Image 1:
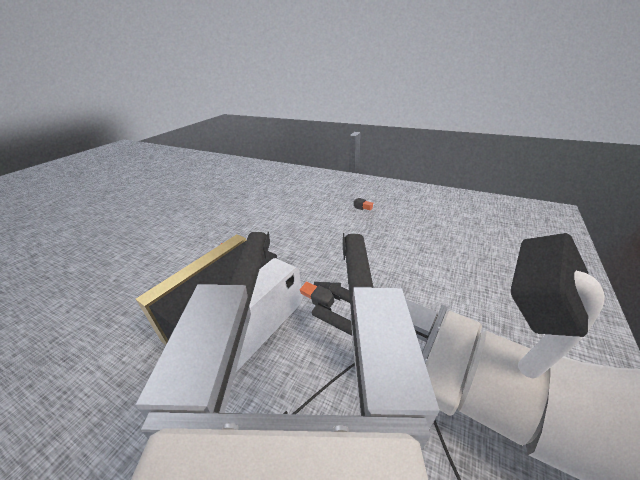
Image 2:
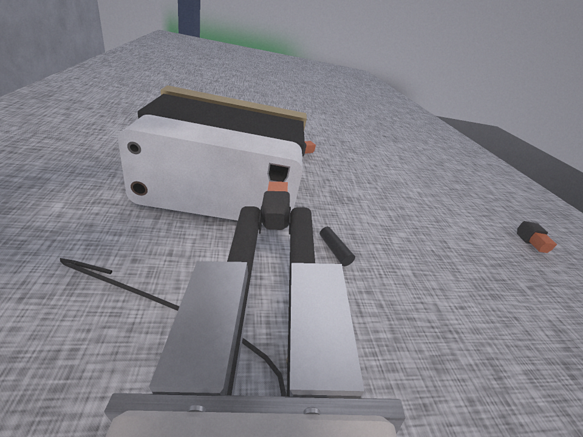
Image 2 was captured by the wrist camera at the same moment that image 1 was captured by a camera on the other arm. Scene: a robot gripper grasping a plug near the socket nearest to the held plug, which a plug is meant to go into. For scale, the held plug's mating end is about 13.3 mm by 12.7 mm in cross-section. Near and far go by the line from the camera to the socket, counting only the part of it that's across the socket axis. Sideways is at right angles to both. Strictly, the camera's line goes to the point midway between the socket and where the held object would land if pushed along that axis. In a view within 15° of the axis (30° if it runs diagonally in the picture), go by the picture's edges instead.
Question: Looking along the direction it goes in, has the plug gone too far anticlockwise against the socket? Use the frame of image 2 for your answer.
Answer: Yes
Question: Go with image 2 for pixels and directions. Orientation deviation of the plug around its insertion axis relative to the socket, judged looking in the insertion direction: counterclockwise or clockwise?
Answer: counterclockwise
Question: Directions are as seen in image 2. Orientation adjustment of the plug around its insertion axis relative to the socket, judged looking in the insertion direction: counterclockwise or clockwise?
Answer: clockwise
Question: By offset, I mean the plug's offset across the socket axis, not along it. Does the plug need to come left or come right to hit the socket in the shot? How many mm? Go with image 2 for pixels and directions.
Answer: Left, 1.5 mm
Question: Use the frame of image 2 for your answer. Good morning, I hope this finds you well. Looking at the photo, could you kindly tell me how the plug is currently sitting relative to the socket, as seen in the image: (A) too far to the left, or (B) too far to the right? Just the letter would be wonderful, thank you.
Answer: B
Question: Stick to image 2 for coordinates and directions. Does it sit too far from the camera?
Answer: Yes.
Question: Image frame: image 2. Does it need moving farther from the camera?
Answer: No.
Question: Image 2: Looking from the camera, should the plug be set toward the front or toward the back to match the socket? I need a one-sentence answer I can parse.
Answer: It should be set toward the front.
